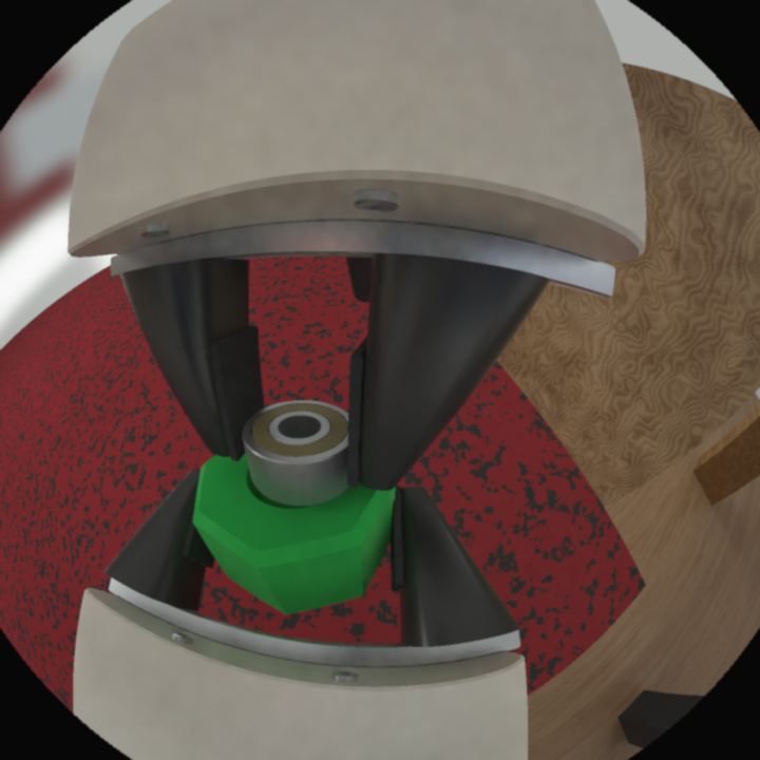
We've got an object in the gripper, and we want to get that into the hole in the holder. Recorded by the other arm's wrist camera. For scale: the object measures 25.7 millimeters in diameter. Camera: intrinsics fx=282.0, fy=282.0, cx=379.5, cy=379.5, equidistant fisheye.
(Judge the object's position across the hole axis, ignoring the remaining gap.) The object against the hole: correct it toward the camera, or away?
away
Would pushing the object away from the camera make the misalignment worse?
No
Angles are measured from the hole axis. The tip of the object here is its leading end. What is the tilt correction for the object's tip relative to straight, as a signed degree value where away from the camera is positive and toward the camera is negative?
-2°
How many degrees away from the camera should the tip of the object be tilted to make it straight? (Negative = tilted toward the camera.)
-2°
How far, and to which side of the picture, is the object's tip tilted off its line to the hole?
3° to the left
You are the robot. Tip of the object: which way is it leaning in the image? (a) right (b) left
b
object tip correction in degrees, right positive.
3
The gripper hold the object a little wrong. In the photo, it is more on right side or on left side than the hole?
Right side
